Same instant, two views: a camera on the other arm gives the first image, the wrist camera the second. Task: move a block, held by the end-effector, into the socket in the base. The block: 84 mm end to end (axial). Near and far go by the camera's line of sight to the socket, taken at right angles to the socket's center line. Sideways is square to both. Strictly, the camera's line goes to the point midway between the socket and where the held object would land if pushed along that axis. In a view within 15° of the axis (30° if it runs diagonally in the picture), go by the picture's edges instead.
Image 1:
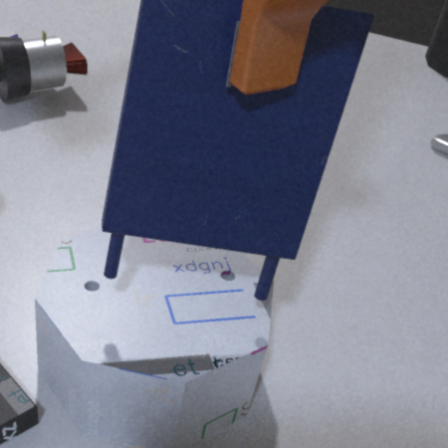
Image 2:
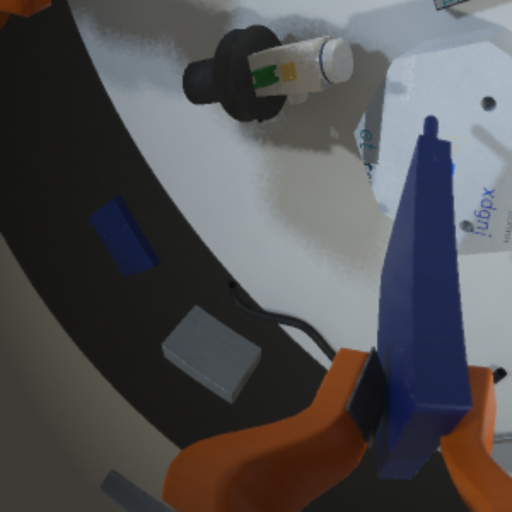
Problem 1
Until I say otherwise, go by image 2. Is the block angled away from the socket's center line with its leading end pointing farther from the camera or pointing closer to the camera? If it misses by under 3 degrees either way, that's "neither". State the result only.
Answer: closer

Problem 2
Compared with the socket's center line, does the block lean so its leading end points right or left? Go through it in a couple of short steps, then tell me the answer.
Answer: Leading end at [412, 181]
50 mm back along its center line: [407, 317]
If it were straight, that would be at [349, 282]
The difference has a component of 67.7 px right
At about 4.42 px/mm, that's 67.7 / 4.42 = 15.3 mm
Its rear end leans asin(15.3 / 50) = 18° that way, so its leading end points left
Answer: left

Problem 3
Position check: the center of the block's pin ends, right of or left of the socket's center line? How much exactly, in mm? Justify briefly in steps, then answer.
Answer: Leading end at [412, 181], socket at [476, 169]
Gap along the axis ≈ 12.9 mm
Pushed straight in, it lands at [423, 164]
Its miss has a component of 49.4 px left
Scale that way ≈ 2.95 px/mm
Offset = 49.4 / 2.95 = 16.7 mm
Answer: left, 16.7 mm

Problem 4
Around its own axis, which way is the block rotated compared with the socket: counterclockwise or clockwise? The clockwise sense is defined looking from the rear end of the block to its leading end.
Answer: clockwise

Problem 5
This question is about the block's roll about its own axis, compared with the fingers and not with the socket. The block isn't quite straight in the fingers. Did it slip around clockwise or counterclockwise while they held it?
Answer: It slipped around clockwise, 24 degrees.

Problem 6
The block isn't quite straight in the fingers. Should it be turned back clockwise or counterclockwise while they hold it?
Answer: It should be turned back counterclockwise, 24 degrees.
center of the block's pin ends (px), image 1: [185, 287]
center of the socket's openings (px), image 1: [160, 280]
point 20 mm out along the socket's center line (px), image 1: [166, 234]
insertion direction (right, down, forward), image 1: [0.00, 0.73, 0.69]
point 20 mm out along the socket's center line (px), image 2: [464, 199]
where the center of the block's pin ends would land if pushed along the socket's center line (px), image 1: [180, 317]
